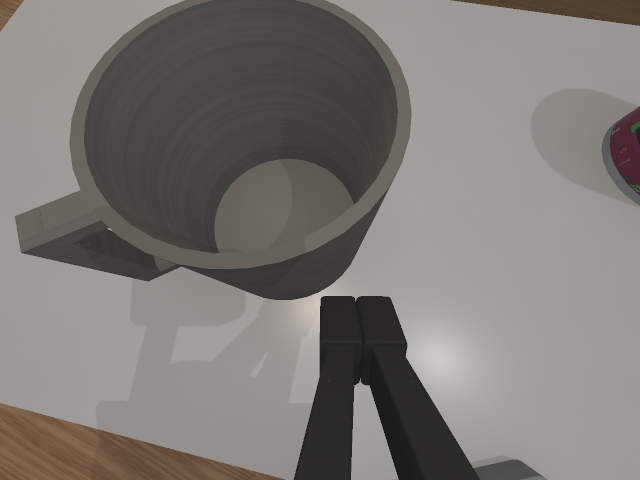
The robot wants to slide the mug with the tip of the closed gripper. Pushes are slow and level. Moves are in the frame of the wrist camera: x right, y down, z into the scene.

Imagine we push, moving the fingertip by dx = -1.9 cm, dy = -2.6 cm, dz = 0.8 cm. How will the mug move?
It slides along with almost no turn.
